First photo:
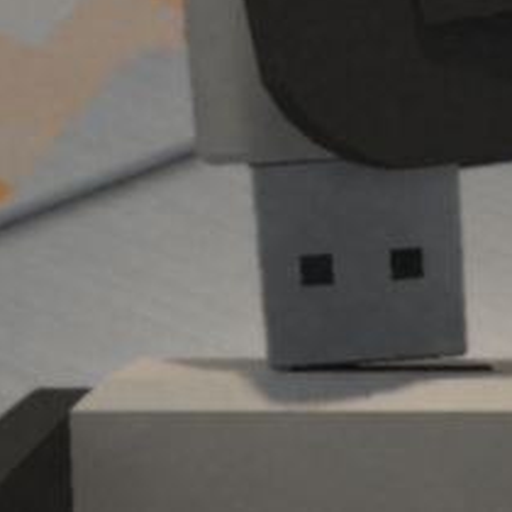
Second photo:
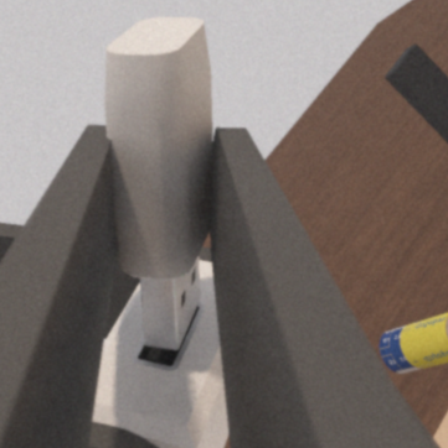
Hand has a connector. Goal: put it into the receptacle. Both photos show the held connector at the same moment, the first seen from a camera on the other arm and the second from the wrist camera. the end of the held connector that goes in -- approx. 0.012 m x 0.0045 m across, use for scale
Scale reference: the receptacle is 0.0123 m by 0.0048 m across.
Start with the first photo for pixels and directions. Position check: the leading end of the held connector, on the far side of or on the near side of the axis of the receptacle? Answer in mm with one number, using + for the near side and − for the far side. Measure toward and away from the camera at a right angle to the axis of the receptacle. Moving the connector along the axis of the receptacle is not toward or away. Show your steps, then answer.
The first photo: tip at (366, 358), receptacle at (391, 368)
The second photo: tip at (173, 321), receptacle at (169, 331)
Let g be the gap along the axis, d the offset away from the first photo's camera, and s the offset to the right in the first photo
s ≈ -1.5 mm
In the first photo it looks 0.6 mm out along the axis: 1.0 g + 0.09 d = 0.6
In the second photo it looks 0.6 mm across the axis (right is positive): 0.94 d - 0.33 s = 0.6
Solving: g = 0.6 mm, d = 0.1 mm
Answer: -0.1

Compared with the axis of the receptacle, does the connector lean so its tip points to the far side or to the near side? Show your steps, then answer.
If it were straight, the connector would be seen about 85° from end-on
It's seen about 82° from end-on
Its rear end leans 85 - 82 = 3° to the near side, so its tip points to the far side
Answer: Far side

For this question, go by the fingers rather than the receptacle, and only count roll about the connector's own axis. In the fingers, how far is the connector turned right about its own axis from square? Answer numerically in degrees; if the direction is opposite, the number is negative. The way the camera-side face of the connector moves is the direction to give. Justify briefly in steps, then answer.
Across its tip, its midline runs from (268, 365) to (464, 351)
Square in the fingers, that would run from (271, 369) to (458, 347)
So it's rolled about 16° left
Answer: -16

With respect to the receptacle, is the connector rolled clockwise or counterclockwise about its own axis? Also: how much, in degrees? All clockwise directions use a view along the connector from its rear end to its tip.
Counterclockwise, 3°
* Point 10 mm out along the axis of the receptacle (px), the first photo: (391, 200)
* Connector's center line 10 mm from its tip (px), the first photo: (355, 190)
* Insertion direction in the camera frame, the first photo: [0.00, 0.98, 0.20]
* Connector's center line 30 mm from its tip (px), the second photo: (161, 109)
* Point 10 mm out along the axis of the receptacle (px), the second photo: (168, 271)
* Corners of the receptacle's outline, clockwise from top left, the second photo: (167, 299), (200, 306), (172, 367), (136, 359)
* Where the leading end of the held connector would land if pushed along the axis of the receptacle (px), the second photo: (173, 324)
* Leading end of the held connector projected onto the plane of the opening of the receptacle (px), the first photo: (366, 368)
